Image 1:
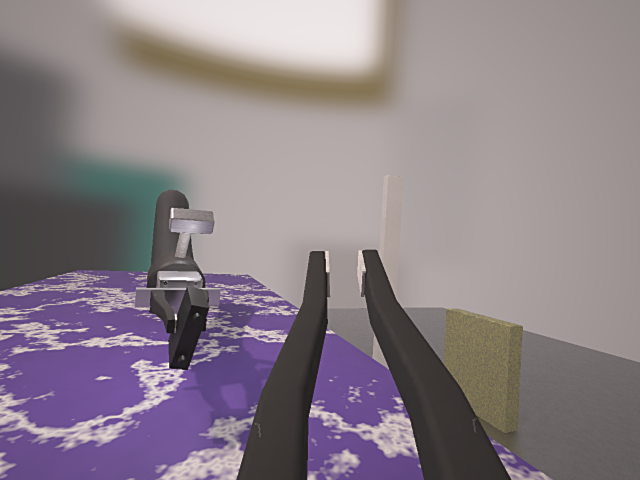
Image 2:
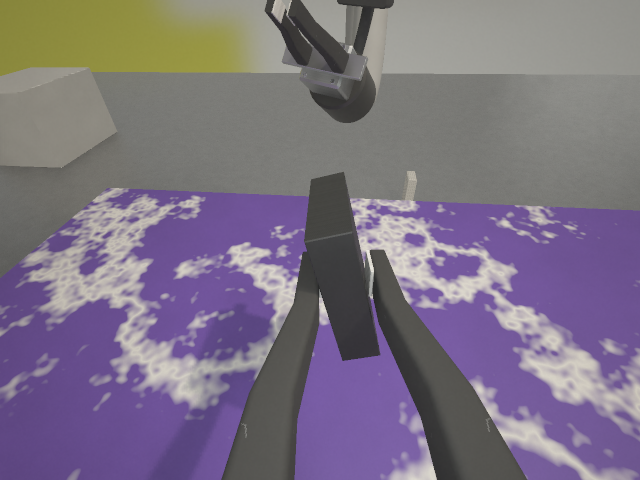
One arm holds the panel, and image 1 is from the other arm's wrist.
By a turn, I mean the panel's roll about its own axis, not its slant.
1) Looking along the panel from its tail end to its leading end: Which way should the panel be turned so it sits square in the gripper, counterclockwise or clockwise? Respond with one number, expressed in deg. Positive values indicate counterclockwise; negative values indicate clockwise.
-12
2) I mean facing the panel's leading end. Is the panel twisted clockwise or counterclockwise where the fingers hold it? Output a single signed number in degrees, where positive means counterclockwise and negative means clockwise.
-12
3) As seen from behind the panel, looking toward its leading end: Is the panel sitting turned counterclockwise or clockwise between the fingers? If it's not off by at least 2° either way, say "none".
counterclockwise
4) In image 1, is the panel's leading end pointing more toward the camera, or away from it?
toward
